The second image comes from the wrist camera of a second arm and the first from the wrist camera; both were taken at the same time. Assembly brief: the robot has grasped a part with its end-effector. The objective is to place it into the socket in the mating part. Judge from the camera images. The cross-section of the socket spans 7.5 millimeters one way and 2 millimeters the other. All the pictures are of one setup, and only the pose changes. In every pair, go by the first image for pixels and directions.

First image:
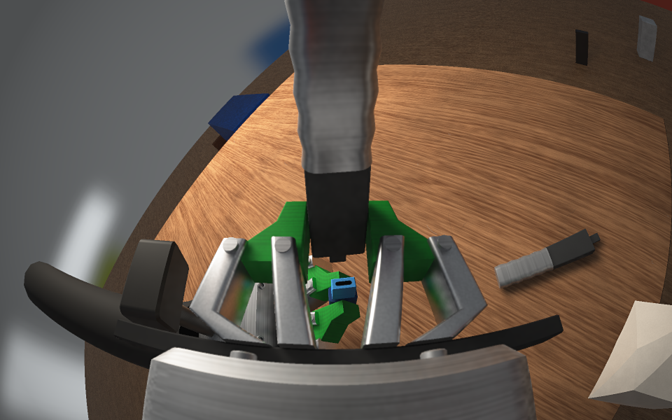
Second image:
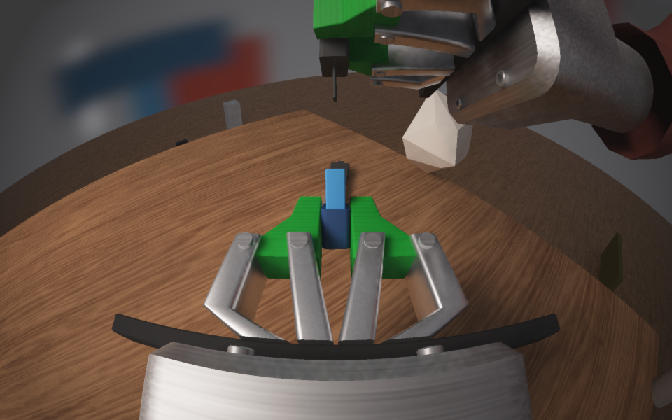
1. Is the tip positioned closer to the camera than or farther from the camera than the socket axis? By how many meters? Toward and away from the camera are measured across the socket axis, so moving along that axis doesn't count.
closer, 0.001 m
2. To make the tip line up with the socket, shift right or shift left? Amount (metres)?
right, 0.003 m
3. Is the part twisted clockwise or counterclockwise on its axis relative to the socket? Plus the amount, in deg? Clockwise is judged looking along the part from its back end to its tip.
clockwise, 1 degree

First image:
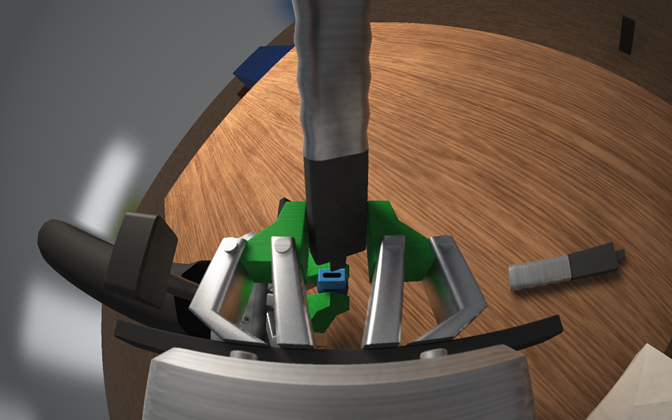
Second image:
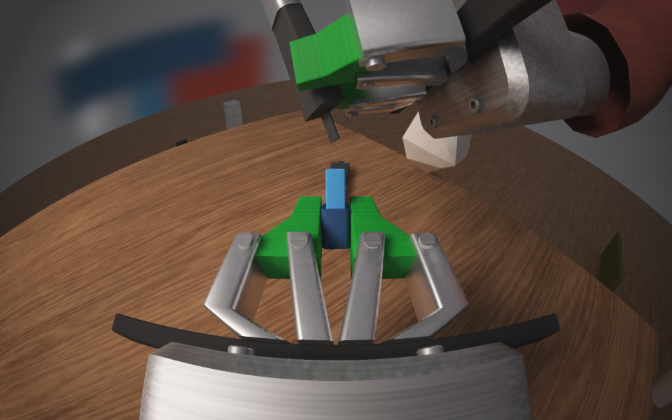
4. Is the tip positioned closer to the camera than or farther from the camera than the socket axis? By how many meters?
0.000 m
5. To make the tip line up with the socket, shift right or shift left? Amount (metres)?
left, 0.003 m
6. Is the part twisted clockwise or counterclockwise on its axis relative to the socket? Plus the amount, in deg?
counterclockwise, 22 degrees

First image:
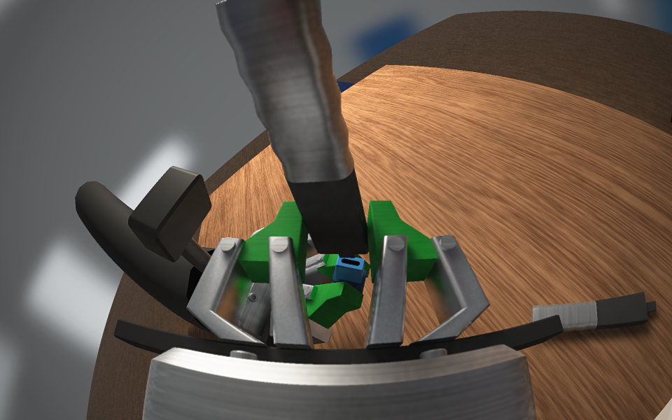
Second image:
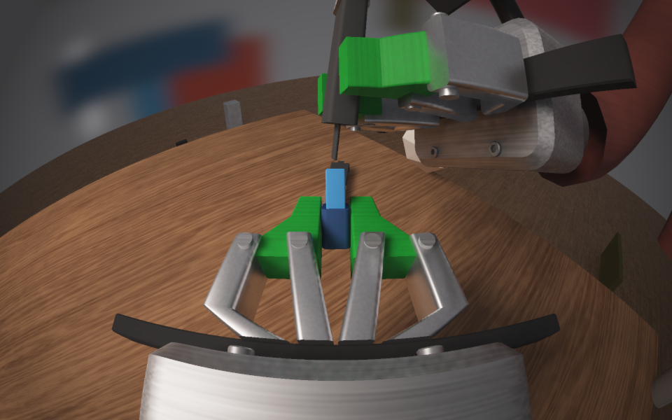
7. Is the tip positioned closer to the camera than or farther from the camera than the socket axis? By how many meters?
farther, 0.001 m
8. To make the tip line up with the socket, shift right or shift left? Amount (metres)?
right, 0.001 m
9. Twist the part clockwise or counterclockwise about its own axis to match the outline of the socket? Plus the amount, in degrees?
clockwise, 8 degrees
